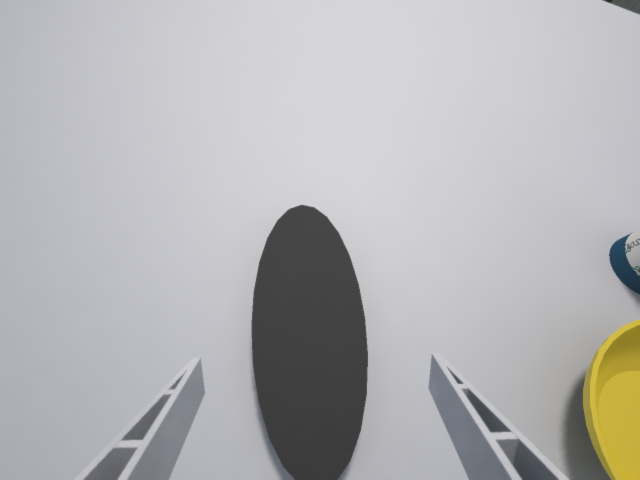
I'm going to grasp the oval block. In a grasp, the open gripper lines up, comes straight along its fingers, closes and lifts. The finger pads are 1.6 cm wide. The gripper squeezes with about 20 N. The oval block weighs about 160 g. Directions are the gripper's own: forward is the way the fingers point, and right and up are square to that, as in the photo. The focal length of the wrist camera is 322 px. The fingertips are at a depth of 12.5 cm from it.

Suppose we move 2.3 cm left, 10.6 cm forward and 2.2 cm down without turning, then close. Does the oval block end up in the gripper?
No.

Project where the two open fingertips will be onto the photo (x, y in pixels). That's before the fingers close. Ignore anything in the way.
(222, 303) and (345, 301)

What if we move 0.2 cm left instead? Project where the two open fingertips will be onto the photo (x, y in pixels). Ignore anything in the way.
(196, 375) and (424, 371)

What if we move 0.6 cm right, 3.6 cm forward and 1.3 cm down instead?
(241, 349) and (414, 346)

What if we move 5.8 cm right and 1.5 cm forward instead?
(349, 350) and (550, 346)

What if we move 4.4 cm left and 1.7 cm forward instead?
(114, 350) and (316, 347)

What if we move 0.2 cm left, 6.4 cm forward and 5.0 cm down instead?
(242, 375) and (384, 372)

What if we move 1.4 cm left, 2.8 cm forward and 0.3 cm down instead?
(192, 342) and (379, 339)
